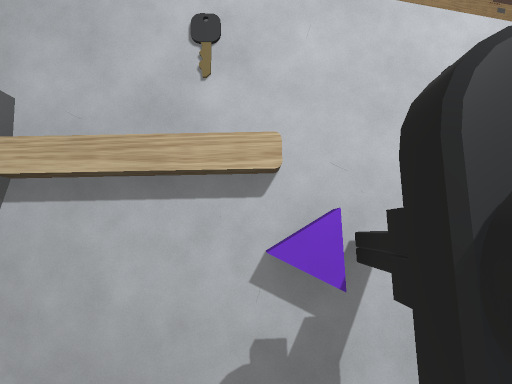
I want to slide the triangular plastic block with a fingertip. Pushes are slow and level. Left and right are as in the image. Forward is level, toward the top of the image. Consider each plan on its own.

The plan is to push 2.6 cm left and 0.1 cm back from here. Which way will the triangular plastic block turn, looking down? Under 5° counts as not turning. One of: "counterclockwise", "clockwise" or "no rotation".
no rotation

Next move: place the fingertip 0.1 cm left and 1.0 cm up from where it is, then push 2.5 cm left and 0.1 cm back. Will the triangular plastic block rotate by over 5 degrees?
No

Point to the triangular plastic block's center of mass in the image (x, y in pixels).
(314, 249)
